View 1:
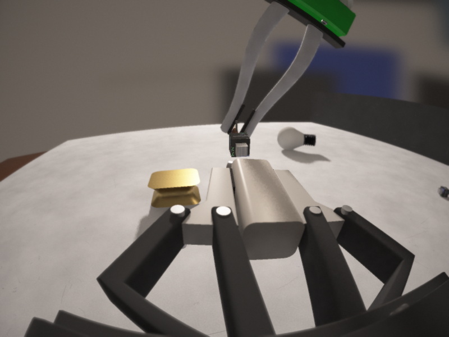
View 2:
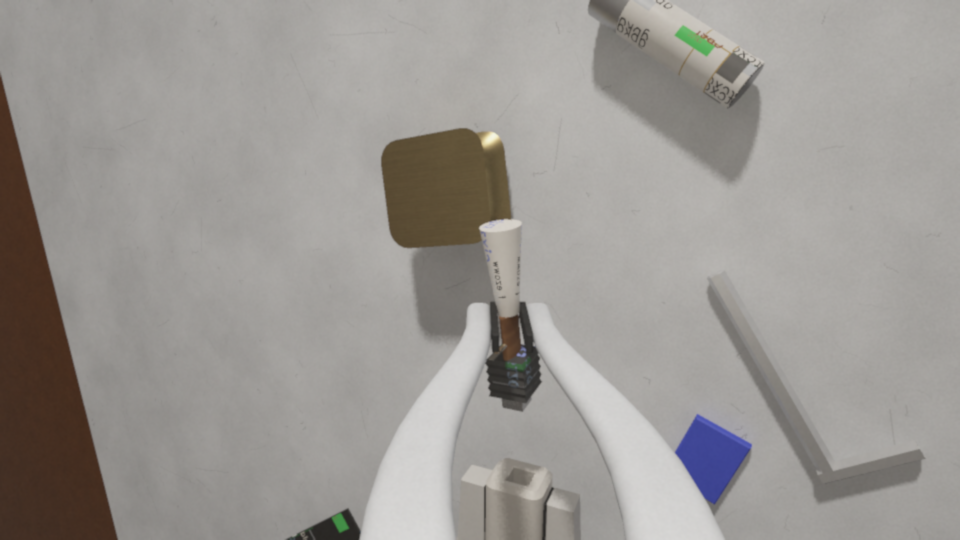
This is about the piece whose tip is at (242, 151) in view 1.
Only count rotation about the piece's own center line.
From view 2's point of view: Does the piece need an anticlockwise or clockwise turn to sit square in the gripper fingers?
Anticlockwise

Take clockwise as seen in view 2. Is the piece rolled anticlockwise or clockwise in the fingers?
Clockwise

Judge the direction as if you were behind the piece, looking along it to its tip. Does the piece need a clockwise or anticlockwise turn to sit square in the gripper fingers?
Anticlockwise

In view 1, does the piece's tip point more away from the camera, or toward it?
Toward

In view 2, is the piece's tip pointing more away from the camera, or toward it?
Away

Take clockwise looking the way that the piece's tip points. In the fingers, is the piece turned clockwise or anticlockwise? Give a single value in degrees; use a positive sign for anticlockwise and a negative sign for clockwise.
-28
